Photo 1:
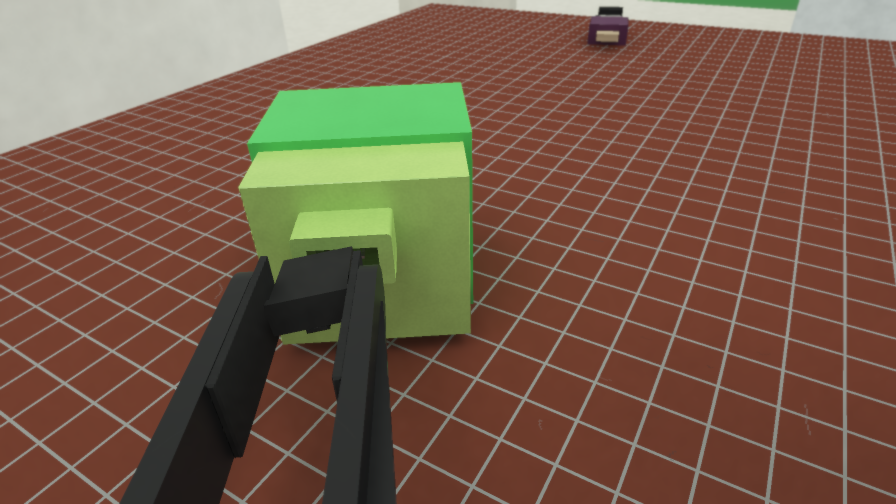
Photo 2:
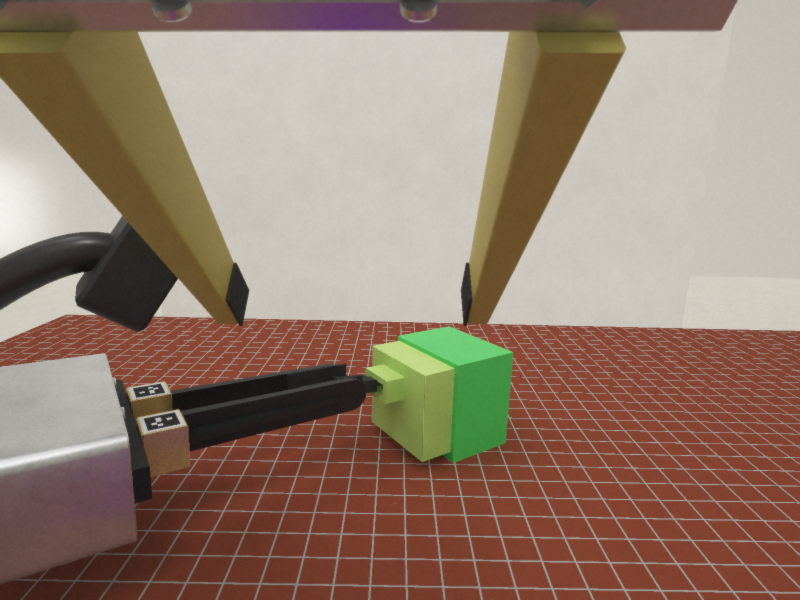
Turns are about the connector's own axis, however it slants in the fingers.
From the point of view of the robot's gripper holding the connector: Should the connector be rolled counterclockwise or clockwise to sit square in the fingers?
clockwise

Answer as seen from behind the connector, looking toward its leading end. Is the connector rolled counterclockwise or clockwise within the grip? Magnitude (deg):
8° counterclockwise

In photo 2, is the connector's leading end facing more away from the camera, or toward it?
away
